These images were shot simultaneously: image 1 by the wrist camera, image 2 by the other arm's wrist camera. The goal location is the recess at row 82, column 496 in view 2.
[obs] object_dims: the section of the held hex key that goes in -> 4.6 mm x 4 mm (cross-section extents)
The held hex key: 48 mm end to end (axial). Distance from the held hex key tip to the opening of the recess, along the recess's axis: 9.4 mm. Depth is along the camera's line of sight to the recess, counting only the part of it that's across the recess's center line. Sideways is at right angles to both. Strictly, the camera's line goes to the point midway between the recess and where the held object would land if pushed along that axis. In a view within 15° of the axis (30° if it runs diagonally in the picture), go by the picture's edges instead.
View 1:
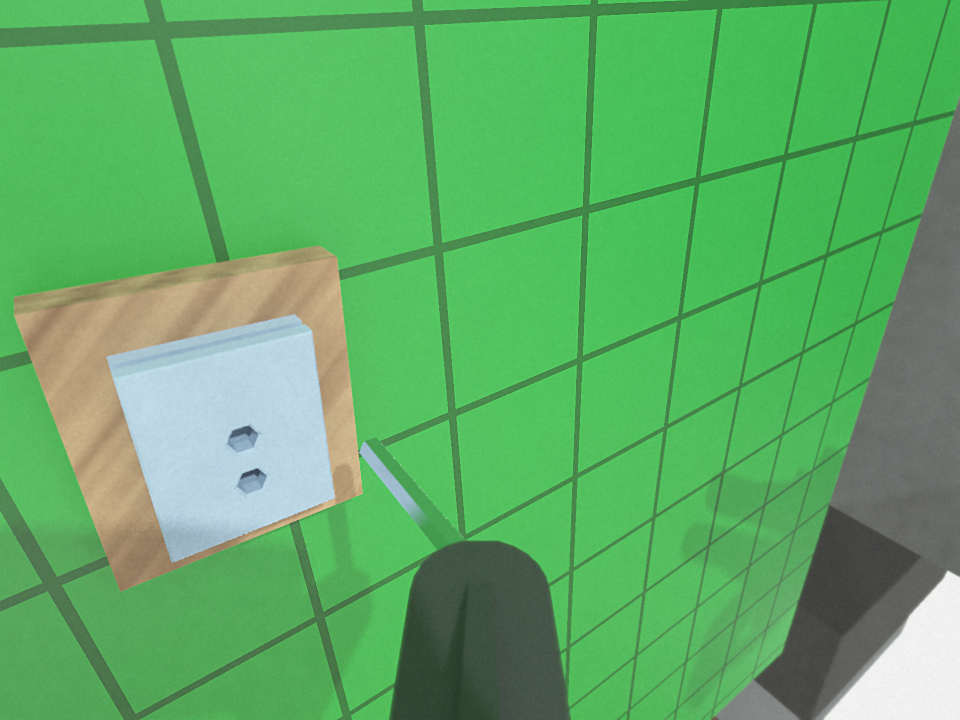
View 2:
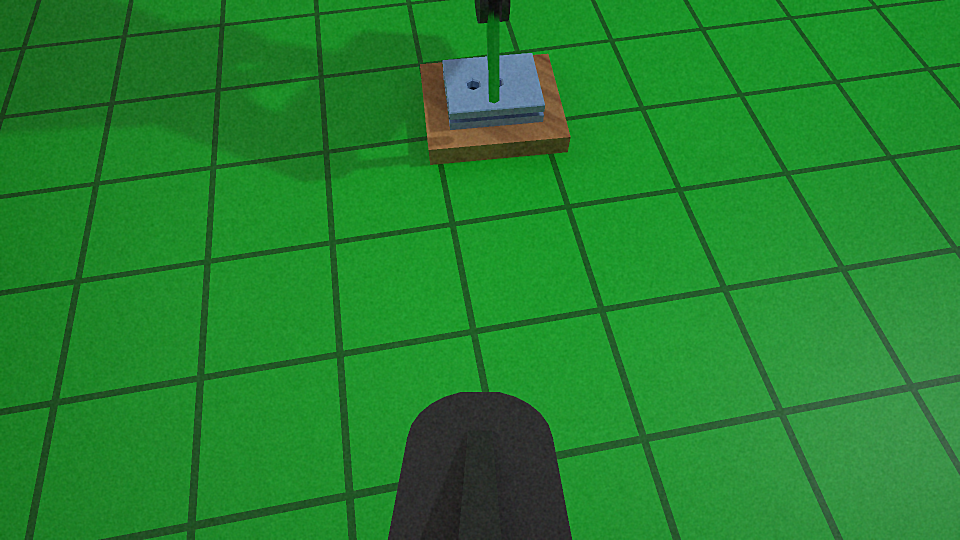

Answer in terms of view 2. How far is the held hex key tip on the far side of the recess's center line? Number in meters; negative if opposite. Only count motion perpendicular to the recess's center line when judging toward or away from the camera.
-0.0200
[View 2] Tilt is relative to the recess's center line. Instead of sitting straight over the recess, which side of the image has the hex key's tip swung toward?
Right
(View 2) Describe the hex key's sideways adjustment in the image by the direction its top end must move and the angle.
Right, 2°
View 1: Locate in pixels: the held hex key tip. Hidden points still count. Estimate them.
(370, 447)
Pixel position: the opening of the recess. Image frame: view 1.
(244, 440)
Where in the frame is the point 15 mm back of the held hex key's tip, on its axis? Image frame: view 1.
(408, 493)
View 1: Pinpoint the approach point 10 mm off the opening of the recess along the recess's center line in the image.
(261, 469)
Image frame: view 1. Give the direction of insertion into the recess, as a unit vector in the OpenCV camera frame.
[-0.57, -0.38, 0.73]
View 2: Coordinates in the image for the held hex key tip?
(493, 99)
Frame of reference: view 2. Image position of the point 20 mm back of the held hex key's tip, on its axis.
(493, 55)
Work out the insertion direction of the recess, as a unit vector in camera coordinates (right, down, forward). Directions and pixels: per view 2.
[0.00, 0.51, 0.86]
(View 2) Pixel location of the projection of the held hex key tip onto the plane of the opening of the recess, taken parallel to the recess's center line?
(493, 118)
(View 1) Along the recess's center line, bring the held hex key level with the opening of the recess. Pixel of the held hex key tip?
(349, 423)
